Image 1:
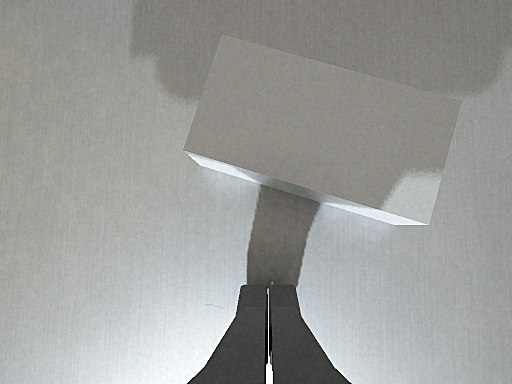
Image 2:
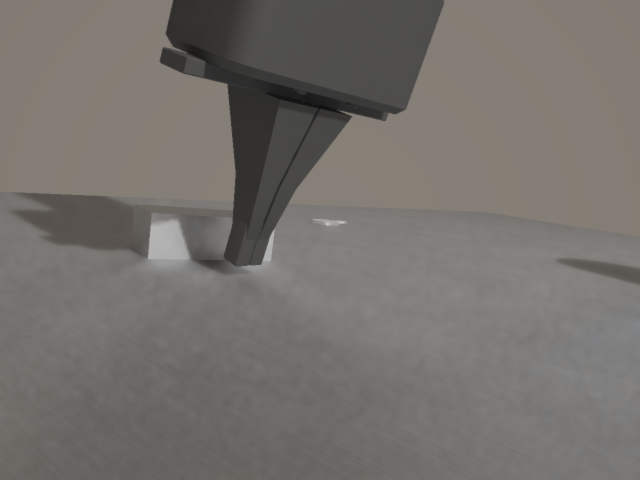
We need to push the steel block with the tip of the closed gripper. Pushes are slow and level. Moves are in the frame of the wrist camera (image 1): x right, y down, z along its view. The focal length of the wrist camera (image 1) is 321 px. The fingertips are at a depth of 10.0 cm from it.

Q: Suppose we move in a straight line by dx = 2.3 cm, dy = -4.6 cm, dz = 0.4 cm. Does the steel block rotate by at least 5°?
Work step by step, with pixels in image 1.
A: The push goes from (268, 300) to (339, 153).
In image 1, it goes mostly up.
The center of mass is at (315, 137). Projected to the push's height, it's at (312, 141).
The push's line passes right of the center of mass.
Pushing up, right of the center of mass, turns it counterclockwise.
Answer: Yes.

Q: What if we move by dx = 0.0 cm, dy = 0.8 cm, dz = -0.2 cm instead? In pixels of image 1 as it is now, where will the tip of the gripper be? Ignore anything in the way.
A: (268, 328)
